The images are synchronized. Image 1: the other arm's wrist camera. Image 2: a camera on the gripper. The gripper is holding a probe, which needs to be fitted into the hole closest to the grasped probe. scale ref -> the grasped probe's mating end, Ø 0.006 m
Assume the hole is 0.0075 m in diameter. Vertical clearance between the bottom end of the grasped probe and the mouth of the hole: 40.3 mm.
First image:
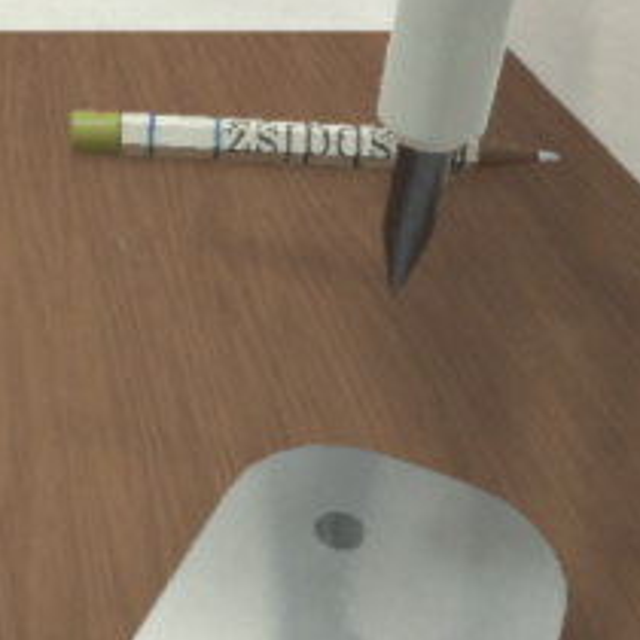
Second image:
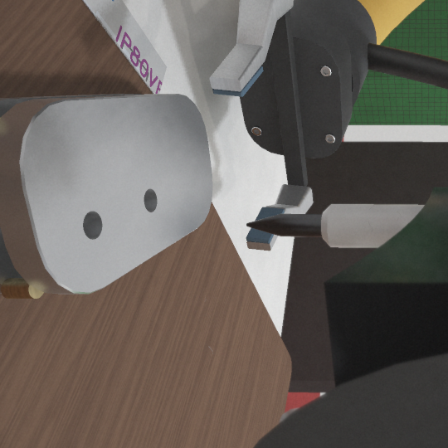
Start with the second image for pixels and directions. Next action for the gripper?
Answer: It's lined up and straight, so guide it straight in.
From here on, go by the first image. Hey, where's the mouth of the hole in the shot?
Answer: [340, 531]
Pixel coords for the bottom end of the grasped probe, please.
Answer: [393, 295]
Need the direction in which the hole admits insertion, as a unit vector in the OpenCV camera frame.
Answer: [-0.07, 0.76, 0.64]
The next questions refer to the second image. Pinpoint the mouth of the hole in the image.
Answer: [92, 225]
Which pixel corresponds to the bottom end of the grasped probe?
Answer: [247, 224]
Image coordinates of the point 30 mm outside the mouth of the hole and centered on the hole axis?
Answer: [207, 225]
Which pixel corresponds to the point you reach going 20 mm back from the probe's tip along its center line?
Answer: [323, 225]
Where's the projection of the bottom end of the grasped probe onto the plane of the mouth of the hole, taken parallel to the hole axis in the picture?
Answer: [92, 224]
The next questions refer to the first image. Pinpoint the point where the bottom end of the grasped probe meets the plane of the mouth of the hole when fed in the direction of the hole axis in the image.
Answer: [342, 531]
